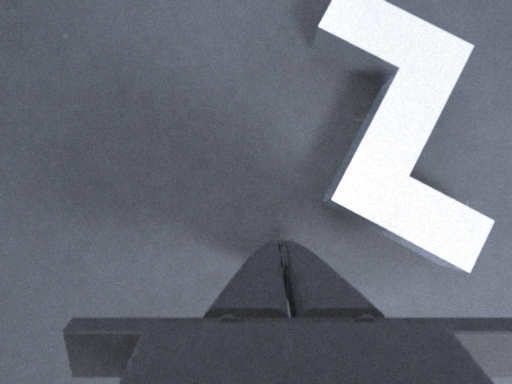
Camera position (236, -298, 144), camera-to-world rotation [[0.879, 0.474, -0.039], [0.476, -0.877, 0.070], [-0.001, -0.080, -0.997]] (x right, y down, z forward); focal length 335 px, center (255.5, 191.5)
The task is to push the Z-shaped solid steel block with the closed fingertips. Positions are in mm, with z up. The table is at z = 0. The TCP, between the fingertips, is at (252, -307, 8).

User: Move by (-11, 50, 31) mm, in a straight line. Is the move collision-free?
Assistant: Yes.

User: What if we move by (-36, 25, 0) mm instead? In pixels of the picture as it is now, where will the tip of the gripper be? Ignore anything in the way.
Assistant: (232, 160)
